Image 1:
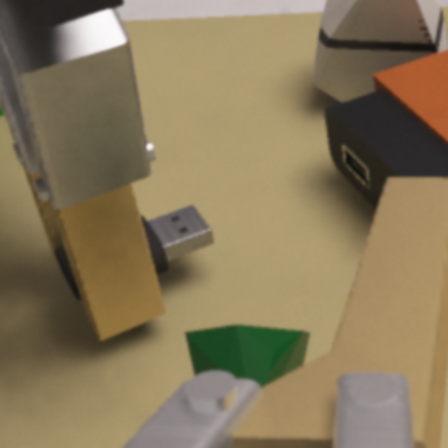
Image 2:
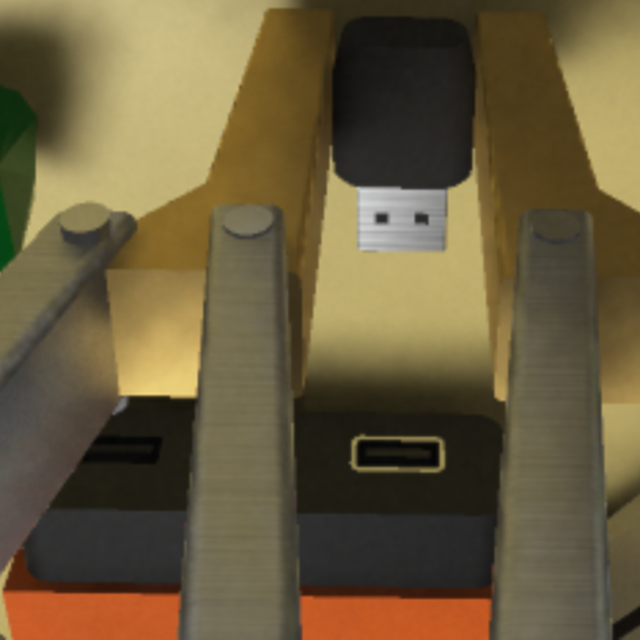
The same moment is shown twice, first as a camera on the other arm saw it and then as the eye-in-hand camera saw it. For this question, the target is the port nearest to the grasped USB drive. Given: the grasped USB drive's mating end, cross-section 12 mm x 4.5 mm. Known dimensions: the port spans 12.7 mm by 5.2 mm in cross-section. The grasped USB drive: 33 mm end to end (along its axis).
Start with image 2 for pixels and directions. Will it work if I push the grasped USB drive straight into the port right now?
Yes. It's lined up and straight, so guide it straight in.
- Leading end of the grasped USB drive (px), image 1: (204, 223)
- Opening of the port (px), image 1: (356, 166)
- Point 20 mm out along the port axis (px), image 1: (283, 193)
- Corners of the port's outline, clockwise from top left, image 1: (343, 146), (366, 170), (368, 187), (345, 163)
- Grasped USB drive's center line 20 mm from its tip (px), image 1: (121, 254)
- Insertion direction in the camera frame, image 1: [0.84, -0.32, 0.44]
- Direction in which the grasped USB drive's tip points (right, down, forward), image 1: [0.84, -0.33, 0.44]
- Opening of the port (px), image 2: (397, 453)
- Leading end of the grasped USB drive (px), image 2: (401, 241)
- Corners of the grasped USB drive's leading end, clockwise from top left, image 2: (357, 230), (445, 231), (445, 253), (356, 251)
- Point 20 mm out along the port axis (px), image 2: (399, 355)
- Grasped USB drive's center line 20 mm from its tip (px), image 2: (403, 118)
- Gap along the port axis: 40.5 mm
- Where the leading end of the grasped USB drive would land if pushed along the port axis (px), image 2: (397, 453)
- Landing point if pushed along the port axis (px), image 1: (356, 167)
